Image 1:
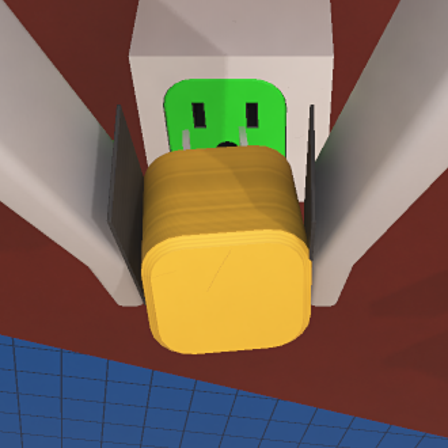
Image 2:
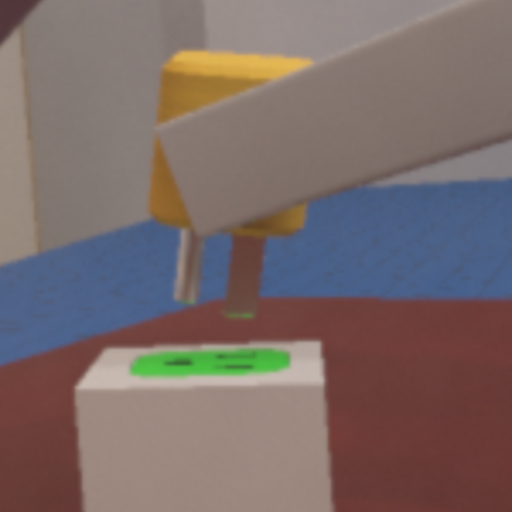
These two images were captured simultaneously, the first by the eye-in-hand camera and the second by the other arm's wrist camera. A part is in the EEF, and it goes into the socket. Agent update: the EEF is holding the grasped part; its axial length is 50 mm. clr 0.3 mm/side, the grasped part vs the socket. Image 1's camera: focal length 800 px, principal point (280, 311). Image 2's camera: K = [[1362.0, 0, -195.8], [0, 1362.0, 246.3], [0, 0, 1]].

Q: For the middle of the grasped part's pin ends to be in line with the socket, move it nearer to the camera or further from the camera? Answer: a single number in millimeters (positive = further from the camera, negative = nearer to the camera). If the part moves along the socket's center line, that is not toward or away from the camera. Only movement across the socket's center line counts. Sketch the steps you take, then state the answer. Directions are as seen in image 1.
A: Image 1: tip at (215, 158), socket at (226, 132)
Image 2: tip at (215, 304), socket at (208, 362)
Let g be the gap along the axis, d the offset away from image 1's camera, and s the offset to the right in image 1
s ≈ -2.1 mm
In image 1 it looks 6.2 mm out along the axis: 0.65 g + 0.76 d + 0.01 s = 6.2
In image 2 it looks 11.8 mm out along the axis: 0.98 g + 0.03 d - 0.18 s = 11.8
Solving: g = 11.7 mm, d = -1.8 mm
Answer: 1.8
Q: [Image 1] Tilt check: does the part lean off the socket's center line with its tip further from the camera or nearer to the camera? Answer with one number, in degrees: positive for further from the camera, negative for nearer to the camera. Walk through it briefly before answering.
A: Tip at (215, 158)
50 mm back along its center line: (229, 300)
If it were straight, that would be at (203, 333)
The difference has a component of 29.3 px nearer to the camera
At about 3.09 px/mm, that's 29.3 / 3.09 = 9.5 mm
Its back end leans asin(9.5 / 50) = 11° that way, so its tip points further from the camera
Answer: 11
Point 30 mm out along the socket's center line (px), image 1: (221, 222)
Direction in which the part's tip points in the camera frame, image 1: [-0.11, -0.67, 0.73]
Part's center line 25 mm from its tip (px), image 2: (229, 185)
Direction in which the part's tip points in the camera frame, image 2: [-0.04, 0.97, 0.24]
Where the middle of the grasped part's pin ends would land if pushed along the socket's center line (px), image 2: (219, 360)
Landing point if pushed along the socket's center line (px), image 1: (218, 126)
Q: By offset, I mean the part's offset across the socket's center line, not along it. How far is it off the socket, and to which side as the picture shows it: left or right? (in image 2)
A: 2.2 mm to the right
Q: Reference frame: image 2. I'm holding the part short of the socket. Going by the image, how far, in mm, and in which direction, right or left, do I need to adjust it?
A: 2.2 mm, left
